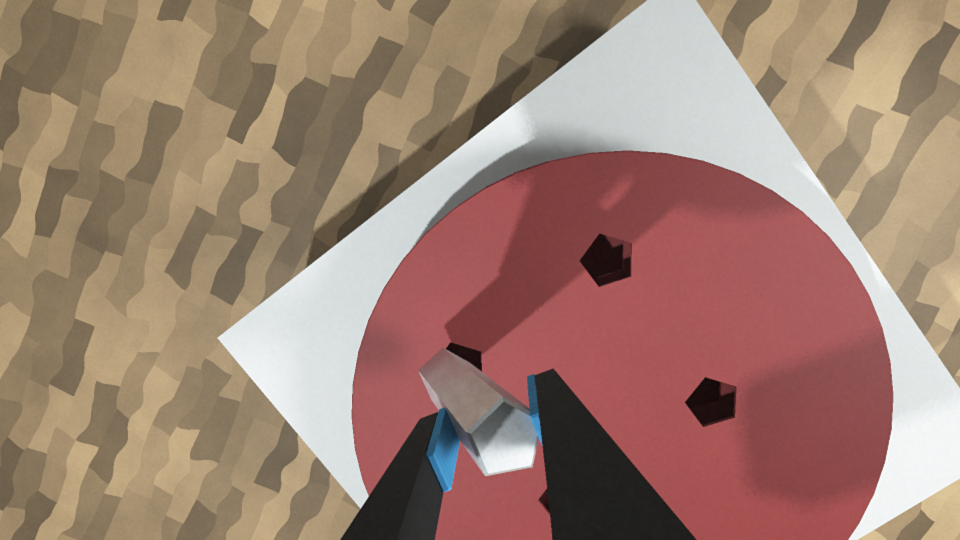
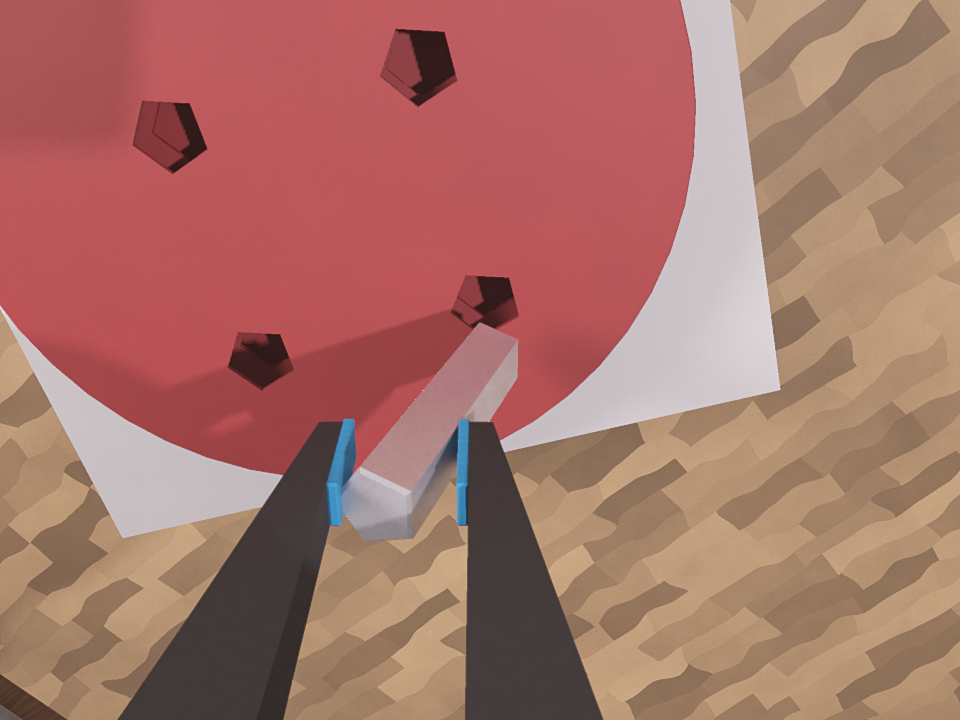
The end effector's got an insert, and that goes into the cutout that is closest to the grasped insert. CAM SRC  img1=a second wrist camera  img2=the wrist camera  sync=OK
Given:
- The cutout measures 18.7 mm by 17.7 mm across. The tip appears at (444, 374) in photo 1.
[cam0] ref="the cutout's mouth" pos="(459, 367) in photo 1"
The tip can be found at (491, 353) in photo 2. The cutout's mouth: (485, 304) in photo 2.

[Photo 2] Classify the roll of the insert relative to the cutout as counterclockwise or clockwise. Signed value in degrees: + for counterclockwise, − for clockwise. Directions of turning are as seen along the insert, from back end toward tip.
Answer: -15

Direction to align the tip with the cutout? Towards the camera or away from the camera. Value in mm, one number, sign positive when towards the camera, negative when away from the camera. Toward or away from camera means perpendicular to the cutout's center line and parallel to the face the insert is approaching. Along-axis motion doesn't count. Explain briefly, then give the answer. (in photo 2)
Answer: Photo 2: tip at (491, 353), cutout at (485, 304)
Photo 1: tip at (444, 374), cutout at (459, 367)
Let g be the gap along the axis, d the offset away from photo 2's camera, and s the offset to the right in photo 2
s ≈ 1.1 mm
In photo 2 it looks 12.4 mm out along the axis: 0.37 g + 0.93 d - 0.01 s = 12.4
In photo 1 it looks 3.3 mm out along the axis: 0.33 g - 0.74 d + 0.58 s = 3.3
Solving: g = 20.1 mm, d = 5.4 mm
Final answer: 5.4

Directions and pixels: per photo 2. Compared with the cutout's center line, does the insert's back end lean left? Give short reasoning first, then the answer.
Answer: Tip at (491, 353)
50 mm back along its center line: (415, 455)
If it were straight, that would be at (494, 458)
The difference has a component of 79.9 px left
At about 4.96 px/mm, that's 79.9 / 4.96 = 16.1 mm
Its back end leans asin(16.1 / 50) = 19° that way, so its tip points right
Final answer: Yes
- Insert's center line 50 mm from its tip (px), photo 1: (483, 414)
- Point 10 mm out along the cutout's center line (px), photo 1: (457, 376)
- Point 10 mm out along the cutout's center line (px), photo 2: (485, 318)
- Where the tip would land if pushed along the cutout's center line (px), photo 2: (490, 322)
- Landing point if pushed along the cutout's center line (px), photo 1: (450, 355)

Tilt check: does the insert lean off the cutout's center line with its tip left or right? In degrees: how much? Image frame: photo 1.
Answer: Left, 14°

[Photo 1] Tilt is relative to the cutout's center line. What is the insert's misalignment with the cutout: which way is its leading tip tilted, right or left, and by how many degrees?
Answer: Left, 14 degrees
